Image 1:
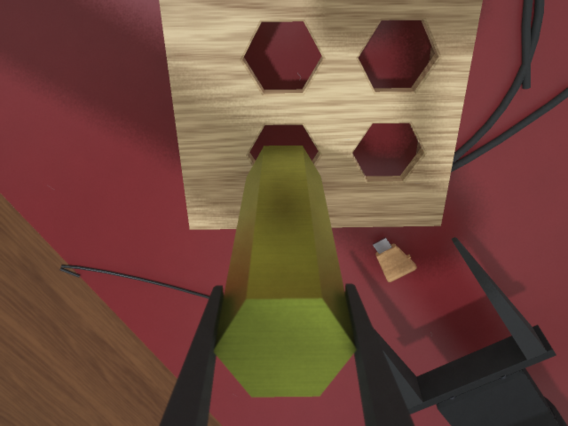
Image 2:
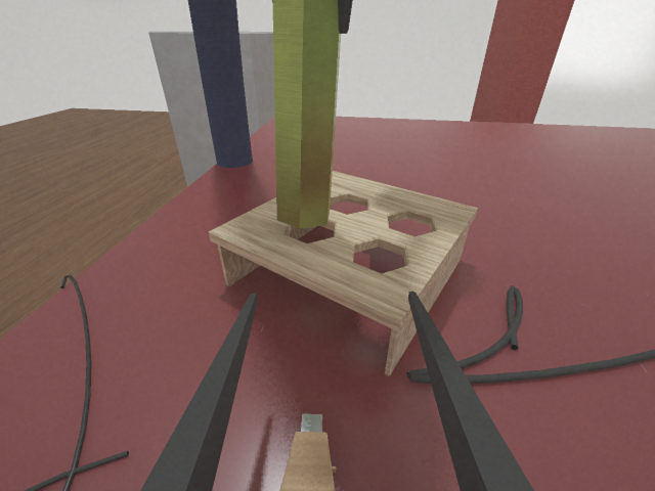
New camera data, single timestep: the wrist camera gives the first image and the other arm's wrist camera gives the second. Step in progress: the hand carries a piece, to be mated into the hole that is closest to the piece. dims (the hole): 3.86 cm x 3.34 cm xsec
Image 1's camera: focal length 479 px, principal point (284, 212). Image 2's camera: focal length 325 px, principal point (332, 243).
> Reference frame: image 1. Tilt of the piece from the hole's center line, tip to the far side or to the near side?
far side
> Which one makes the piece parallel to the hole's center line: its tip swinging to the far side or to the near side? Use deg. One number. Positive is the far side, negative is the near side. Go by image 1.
-6
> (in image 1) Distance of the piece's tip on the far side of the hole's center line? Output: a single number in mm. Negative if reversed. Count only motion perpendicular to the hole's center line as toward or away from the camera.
6.5
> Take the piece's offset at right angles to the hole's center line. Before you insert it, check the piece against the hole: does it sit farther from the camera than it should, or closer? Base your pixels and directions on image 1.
Farther
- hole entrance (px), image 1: (284, 155)
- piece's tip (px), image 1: (283, 176)
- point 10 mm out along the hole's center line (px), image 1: (284, 163)
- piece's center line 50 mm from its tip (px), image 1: (283, 219)
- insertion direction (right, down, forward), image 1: [-0.01, -0.51, 0.86]
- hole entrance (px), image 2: (311, 228)
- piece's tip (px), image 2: (304, 216)
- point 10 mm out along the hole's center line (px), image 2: (310, 215)
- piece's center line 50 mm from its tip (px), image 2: (306, 141)
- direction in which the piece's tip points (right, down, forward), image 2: [-0.06, 0.88, 0.48]
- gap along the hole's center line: 12.1 mm
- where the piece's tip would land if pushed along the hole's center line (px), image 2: (304, 231)
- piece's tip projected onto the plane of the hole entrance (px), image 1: (283, 166)
